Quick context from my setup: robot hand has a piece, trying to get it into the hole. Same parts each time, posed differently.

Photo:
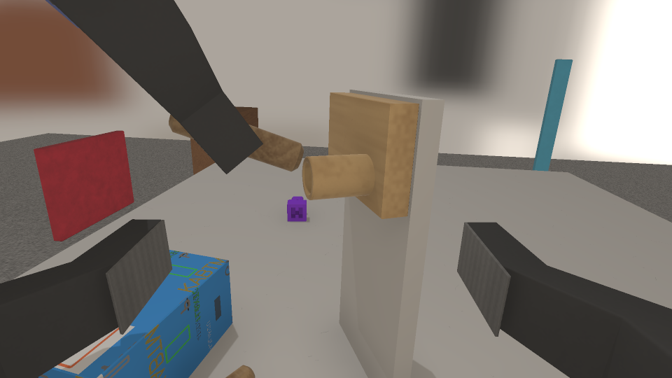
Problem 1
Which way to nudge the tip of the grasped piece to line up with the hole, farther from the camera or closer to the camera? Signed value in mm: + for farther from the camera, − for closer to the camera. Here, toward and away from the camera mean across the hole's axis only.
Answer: +1.9
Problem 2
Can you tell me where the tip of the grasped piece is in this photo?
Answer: (300, 158)
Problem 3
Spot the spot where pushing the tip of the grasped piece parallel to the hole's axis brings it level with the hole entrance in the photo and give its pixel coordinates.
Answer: (307, 158)
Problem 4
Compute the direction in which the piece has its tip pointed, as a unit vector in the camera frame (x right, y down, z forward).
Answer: [0.92, 0.31, 0.26]

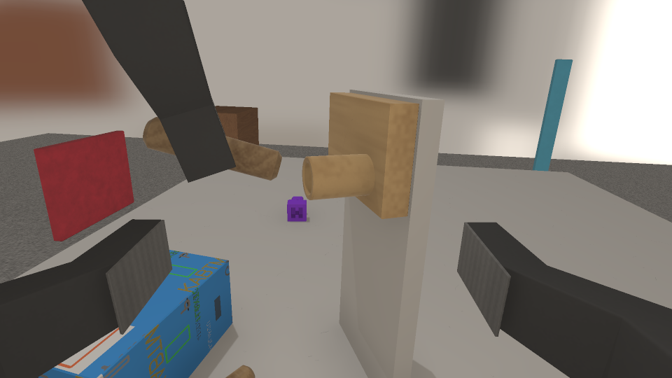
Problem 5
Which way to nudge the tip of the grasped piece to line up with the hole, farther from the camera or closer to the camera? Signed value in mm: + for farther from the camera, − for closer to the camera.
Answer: +1.6
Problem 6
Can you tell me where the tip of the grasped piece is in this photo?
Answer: (279, 167)
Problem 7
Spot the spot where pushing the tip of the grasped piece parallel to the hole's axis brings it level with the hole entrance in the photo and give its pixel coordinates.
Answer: (307, 165)
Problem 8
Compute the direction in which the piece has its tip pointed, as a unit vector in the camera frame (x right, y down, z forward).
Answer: [0.95, 0.26, 0.20]

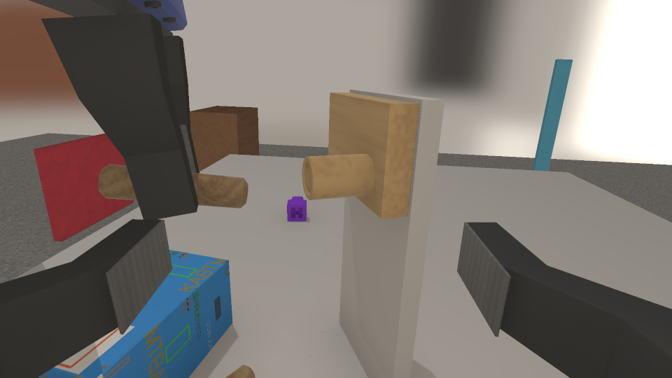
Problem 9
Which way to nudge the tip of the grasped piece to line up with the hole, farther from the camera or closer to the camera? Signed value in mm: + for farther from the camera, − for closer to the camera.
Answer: -2.7
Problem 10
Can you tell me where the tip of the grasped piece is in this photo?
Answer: (246, 193)
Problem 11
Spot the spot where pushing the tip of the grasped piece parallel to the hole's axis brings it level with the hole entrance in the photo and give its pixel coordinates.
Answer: (306, 189)
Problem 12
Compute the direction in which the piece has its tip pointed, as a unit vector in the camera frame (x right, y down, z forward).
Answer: [0.94, 0.10, 0.32]

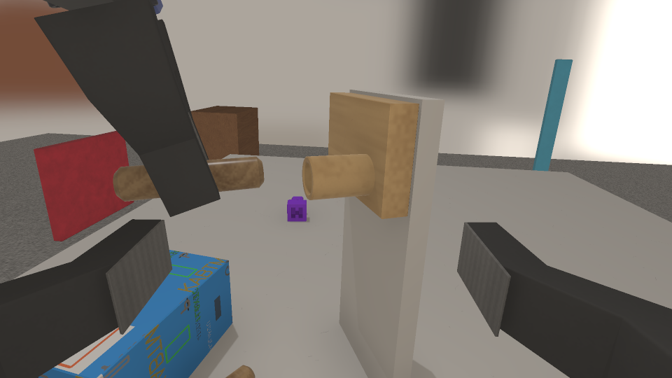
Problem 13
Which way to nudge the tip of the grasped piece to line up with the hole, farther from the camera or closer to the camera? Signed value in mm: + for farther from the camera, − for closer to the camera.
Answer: +3.4
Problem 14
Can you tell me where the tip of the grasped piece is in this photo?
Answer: (262, 171)
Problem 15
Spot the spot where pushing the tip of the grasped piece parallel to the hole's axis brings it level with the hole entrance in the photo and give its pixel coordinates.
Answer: (308, 169)
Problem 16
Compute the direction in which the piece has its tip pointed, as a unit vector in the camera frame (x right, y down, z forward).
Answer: [0.95, -0.10, 0.29]

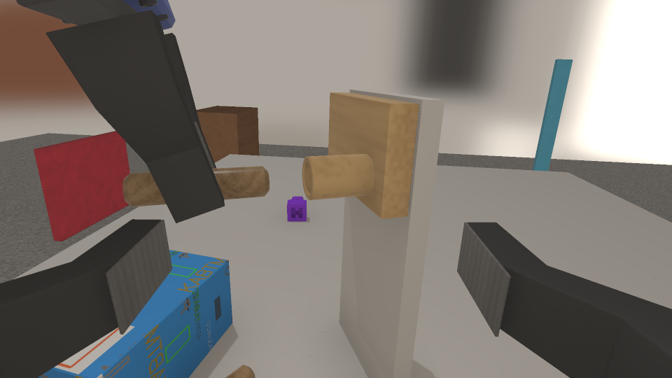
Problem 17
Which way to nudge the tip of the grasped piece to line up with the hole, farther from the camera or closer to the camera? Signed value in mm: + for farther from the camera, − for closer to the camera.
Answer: 0.0
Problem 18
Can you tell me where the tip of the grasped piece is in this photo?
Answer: (267, 181)
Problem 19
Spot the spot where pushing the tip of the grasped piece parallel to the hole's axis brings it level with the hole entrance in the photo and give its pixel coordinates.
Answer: (307, 178)
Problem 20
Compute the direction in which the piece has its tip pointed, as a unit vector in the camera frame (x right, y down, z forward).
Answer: [0.94, -0.07, 0.32]
